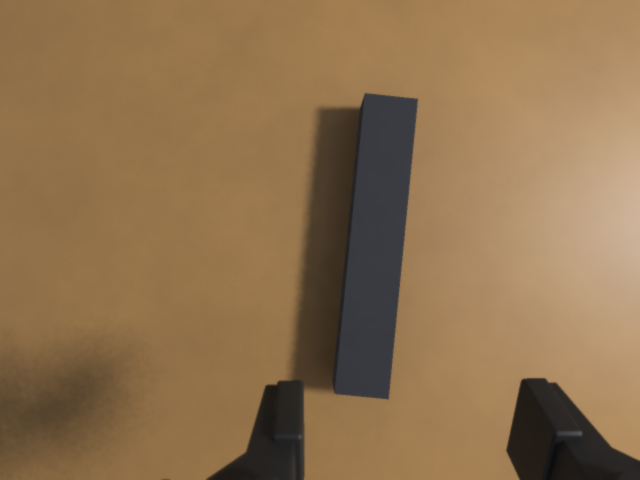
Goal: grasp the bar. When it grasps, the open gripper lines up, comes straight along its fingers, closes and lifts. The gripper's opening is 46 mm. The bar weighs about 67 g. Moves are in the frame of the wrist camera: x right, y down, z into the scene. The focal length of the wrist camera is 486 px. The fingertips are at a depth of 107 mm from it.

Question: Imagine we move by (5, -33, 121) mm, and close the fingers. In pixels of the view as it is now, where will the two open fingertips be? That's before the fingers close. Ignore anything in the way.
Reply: (322, 253) and (420, 253)

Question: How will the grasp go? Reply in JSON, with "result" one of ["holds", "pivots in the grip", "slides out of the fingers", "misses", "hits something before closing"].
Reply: {"result": "holds"}

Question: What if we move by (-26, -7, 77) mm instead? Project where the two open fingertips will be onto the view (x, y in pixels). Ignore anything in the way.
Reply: (243, 323) and (364, 323)

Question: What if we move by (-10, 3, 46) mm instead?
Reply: (277, 374) and (423, 372)

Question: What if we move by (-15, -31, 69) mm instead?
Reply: (268, 263) and (395, 262)

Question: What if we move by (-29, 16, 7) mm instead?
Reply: (182, 472) and (378, 470)

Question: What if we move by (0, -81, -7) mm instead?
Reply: (303, 35) and (526, 36)

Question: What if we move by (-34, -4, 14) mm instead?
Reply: (169, 381) and (355, 380)

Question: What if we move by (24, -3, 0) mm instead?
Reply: (411, 405) and (618, 403)

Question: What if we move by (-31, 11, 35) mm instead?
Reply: (200, 410) and (357, 408)
